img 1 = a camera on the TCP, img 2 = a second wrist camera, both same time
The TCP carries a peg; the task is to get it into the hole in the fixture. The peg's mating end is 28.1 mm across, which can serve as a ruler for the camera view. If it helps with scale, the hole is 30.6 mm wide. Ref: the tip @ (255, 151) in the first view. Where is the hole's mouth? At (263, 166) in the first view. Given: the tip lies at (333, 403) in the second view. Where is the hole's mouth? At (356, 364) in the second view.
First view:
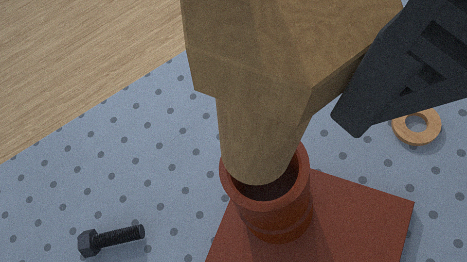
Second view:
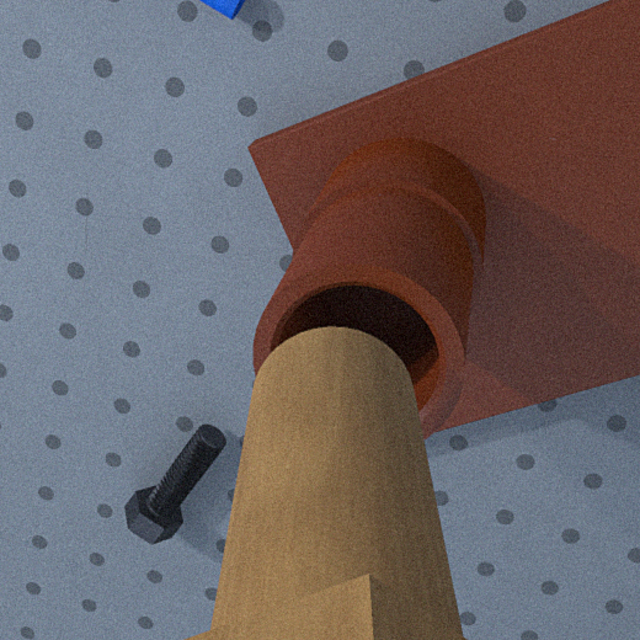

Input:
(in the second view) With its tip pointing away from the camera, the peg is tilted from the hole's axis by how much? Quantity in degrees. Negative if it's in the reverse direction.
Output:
7
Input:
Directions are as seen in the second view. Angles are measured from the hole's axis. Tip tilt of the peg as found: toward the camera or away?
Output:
As found, the tip is tilted 7° away from the camera.
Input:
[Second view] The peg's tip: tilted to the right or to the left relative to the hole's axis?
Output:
left
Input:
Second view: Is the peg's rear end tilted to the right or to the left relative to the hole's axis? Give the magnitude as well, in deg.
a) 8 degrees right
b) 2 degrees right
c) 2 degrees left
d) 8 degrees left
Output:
a
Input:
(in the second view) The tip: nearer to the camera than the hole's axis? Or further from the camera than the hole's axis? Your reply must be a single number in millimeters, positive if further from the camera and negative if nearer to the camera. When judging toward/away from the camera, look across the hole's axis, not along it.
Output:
0.5
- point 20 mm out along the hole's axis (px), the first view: (258, 150)
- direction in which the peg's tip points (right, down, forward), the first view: [0.00, 0.34, 0.94]
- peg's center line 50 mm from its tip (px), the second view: (335, 565)
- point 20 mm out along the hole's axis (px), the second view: (340, 416)
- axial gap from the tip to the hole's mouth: 15.9 mm
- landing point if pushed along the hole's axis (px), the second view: (346, 363)
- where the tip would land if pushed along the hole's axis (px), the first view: (260, 163)
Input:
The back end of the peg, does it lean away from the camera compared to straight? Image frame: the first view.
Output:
No
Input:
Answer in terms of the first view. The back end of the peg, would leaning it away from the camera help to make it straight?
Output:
Yes
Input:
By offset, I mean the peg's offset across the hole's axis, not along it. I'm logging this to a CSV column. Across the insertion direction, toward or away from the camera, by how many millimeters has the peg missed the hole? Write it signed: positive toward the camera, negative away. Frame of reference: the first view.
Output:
-1.7
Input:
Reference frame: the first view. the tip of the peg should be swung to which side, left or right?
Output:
right
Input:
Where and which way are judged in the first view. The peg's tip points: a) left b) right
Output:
a
